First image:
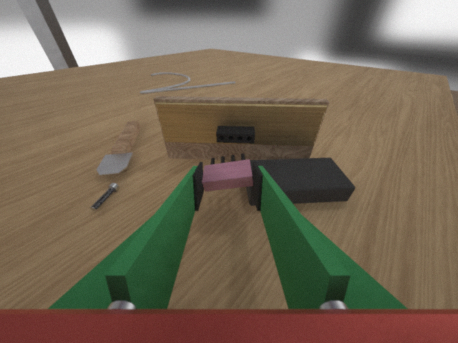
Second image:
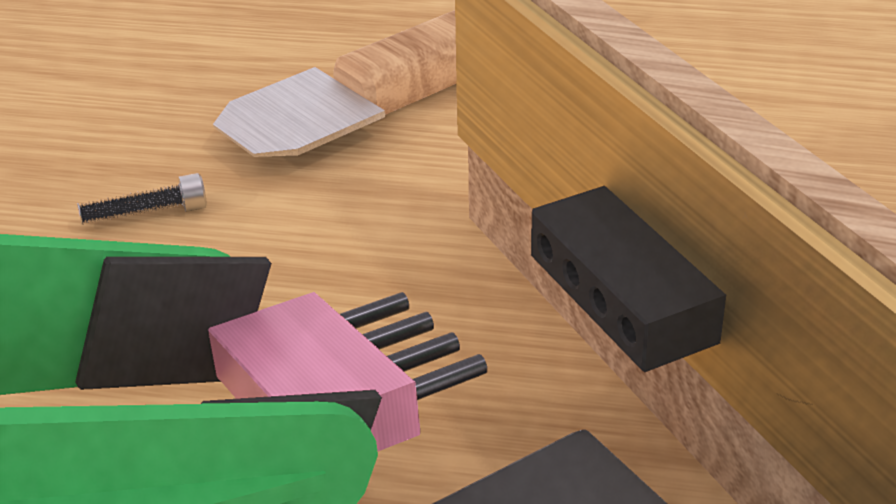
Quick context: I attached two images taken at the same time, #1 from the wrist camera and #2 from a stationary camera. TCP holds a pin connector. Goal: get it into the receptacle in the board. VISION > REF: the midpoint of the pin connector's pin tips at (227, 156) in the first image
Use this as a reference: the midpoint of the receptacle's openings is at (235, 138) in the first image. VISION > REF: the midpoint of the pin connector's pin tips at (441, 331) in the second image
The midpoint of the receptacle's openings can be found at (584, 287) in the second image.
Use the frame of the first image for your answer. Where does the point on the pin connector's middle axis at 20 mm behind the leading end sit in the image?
(227, 172)

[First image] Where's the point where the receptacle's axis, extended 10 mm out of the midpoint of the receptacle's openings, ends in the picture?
(235, 144)

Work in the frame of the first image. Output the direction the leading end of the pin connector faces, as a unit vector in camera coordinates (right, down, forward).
[0.00, -0.61, 0.79]

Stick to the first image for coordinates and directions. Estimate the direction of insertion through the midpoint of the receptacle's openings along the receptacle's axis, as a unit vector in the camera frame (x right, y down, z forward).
[0.05, -0.63, 0.77]

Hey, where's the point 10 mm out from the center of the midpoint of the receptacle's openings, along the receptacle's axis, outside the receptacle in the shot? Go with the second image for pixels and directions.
(528, 307)

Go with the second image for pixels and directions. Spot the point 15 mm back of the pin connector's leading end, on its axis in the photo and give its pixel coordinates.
(355, 362)

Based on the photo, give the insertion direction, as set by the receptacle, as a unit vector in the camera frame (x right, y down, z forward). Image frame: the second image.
[0.89, -0.29, 0.36]

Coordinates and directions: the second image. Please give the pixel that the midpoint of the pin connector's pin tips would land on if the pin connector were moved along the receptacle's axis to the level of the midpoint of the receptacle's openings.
(564, 288)

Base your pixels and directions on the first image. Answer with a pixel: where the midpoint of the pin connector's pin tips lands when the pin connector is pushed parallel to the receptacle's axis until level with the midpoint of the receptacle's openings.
(229, 142)

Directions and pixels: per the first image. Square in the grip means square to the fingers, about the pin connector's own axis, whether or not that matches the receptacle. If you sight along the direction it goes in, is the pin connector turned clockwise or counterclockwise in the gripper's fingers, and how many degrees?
Counterclockwise, 10 degrees

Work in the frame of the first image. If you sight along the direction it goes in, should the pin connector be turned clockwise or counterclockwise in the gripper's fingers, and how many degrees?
Clockwise, 10 degrees

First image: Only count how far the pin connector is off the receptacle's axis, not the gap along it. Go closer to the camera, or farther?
Closer.

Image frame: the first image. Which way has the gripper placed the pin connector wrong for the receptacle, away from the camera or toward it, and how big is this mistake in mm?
Away from the camera, 4.1 mm.

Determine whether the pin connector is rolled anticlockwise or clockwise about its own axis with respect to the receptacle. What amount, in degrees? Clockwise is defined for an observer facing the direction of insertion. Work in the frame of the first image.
10° anticlockwise

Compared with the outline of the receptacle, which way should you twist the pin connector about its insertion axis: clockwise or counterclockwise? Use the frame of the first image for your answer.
Twist it clockwise.

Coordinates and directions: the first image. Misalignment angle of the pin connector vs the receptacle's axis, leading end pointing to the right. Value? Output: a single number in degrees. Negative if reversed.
-3

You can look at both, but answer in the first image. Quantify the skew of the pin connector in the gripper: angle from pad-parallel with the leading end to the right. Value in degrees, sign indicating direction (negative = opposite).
0

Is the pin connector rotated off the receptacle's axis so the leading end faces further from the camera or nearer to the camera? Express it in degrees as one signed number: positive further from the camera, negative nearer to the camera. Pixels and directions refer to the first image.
2
